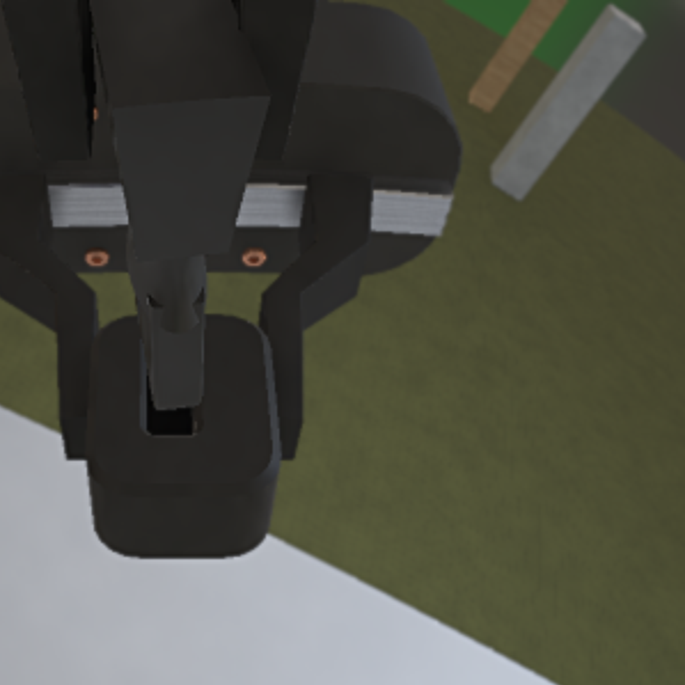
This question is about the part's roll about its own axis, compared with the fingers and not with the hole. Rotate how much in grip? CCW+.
-8°
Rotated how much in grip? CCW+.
+8°
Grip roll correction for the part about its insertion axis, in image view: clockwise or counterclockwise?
clockwise
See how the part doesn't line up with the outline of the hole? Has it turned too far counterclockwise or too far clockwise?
counterclockwise
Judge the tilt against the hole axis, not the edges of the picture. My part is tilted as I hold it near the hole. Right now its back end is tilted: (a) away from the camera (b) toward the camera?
b
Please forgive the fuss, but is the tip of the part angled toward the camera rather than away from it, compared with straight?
No
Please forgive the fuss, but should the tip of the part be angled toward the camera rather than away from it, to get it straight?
Yes
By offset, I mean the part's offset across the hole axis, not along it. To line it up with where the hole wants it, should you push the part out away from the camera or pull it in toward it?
Push out
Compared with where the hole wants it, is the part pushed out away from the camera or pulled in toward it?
Pulled in
